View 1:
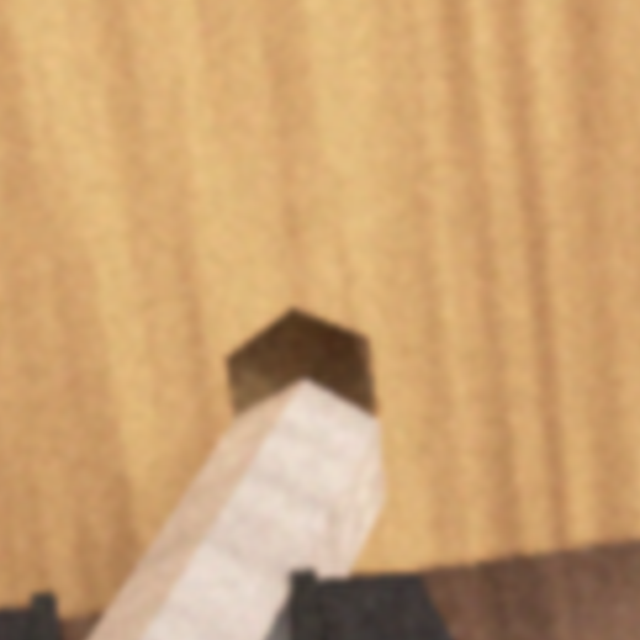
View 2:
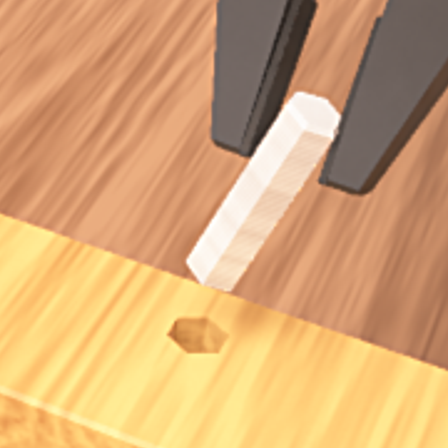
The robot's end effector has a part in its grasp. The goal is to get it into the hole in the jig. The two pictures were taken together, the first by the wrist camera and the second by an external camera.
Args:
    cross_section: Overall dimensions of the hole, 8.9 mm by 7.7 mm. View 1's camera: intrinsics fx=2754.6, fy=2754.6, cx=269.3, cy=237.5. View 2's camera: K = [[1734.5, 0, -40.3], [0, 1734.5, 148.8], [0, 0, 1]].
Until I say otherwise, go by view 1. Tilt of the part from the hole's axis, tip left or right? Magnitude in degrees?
right, 17°
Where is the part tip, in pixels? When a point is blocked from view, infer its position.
(312, 454)
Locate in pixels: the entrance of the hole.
(302, 385)
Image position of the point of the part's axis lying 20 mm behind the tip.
(208, 634)
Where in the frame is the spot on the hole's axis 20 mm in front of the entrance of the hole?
(336, 533)
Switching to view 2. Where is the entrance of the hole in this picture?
(197, 335)
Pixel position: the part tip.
(211, 271)
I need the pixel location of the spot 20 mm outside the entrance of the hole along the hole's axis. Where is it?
(220, 220)
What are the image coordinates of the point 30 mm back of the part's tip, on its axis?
(314, 115)
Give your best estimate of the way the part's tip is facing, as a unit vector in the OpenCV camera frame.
[-0.33, 0.69, 0.64]
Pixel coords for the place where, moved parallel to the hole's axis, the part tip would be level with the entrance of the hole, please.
(198, 339)
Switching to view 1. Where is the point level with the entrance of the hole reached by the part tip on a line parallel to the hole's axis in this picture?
(293, 372)
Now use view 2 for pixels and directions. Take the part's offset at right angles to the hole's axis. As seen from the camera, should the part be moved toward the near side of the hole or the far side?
far
